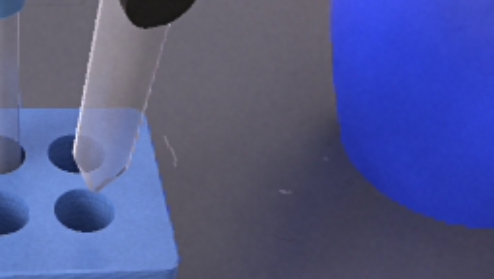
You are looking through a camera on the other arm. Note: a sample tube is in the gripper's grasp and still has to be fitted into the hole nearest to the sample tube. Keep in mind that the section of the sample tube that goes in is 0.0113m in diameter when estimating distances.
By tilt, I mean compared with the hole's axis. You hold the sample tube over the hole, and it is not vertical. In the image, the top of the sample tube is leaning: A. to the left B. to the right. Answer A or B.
B

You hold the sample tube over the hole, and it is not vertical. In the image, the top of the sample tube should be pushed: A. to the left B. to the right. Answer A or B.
A

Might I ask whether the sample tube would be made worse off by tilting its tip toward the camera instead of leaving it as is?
No

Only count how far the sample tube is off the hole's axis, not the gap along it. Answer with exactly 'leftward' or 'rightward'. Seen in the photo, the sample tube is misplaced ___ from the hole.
rightward

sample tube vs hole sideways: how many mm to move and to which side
1.6 mm, left

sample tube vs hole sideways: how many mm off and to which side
1.6 mm, right

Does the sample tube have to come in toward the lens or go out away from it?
out

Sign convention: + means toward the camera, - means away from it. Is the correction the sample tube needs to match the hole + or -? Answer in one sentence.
The correction is -.

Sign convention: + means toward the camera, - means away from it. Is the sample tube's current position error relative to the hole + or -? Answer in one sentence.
The error is +.
